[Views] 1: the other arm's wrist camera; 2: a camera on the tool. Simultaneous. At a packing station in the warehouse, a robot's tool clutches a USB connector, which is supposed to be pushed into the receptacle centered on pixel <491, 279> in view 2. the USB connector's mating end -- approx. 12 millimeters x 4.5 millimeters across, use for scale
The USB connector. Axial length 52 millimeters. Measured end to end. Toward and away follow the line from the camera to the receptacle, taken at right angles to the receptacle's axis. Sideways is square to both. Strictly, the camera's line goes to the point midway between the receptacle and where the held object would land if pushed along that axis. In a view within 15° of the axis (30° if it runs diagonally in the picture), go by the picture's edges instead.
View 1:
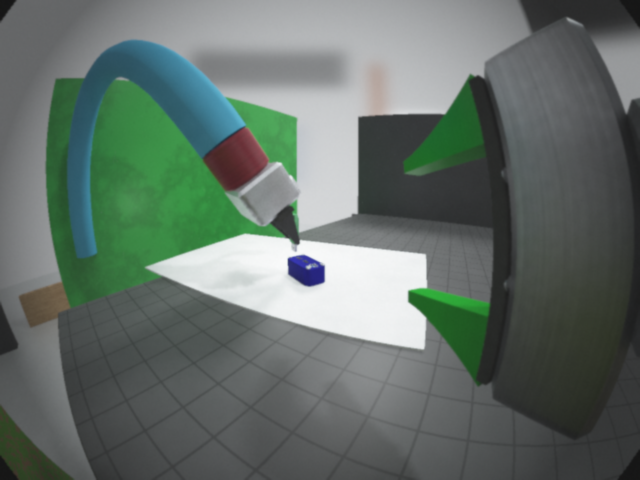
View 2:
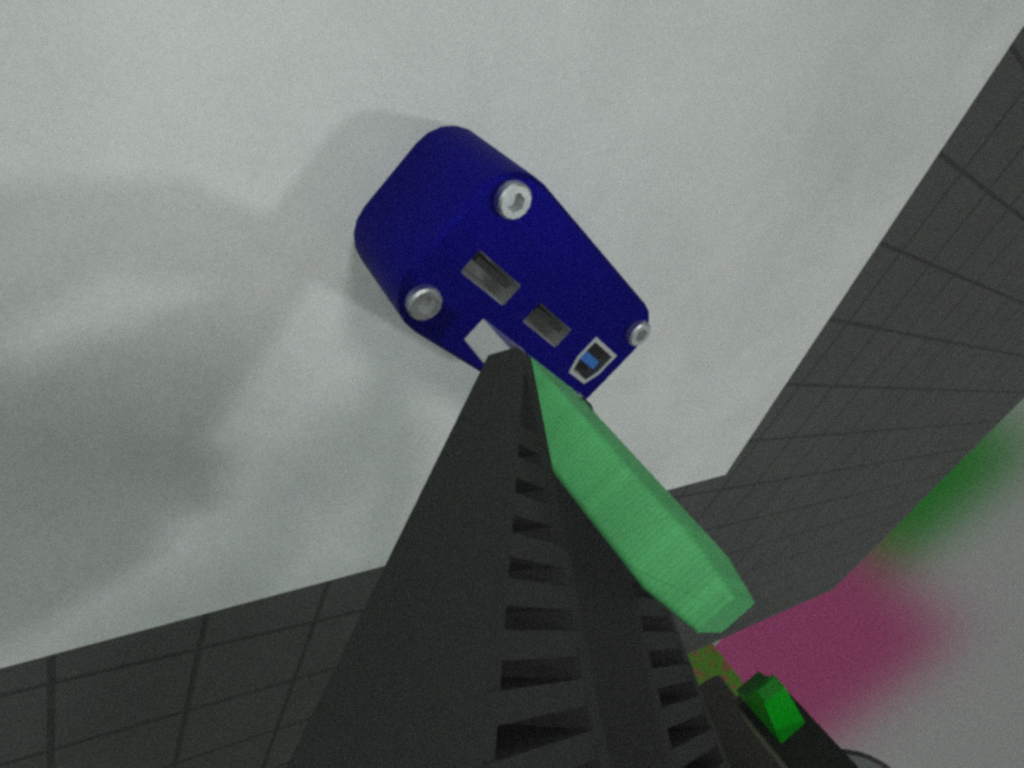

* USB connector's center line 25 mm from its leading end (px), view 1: (294, 233)
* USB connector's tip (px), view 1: (294, 251)
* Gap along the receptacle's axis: 11.2 mm
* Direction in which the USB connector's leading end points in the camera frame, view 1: [-0.03, 0.96, 0.28]
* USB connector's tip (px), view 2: (493, 343)
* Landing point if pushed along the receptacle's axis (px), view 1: (294, 258)
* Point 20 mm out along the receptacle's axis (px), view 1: (298, 244)
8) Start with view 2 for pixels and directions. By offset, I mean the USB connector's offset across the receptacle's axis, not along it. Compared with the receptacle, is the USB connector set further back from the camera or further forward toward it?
Further back
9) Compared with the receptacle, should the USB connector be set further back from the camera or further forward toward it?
Further forward
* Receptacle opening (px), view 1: (298, 257)
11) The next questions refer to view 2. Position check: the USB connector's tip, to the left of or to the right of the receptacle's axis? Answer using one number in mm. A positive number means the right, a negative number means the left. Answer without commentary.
-7.0
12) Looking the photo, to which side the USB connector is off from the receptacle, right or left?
Left
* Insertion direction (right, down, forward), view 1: [0.00, 0.97, 0.24]
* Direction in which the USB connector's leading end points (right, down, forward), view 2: [-0.51, -0.61, 0.60]
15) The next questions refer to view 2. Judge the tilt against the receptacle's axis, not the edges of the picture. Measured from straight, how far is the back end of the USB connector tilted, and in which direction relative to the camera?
2.9°, away from the camera
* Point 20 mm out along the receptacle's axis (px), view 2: (552, 342)
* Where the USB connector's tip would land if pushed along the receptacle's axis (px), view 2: (464, 308)
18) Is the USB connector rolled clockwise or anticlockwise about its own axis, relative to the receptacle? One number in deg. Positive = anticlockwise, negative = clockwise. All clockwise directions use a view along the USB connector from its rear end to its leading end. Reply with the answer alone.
-1.5
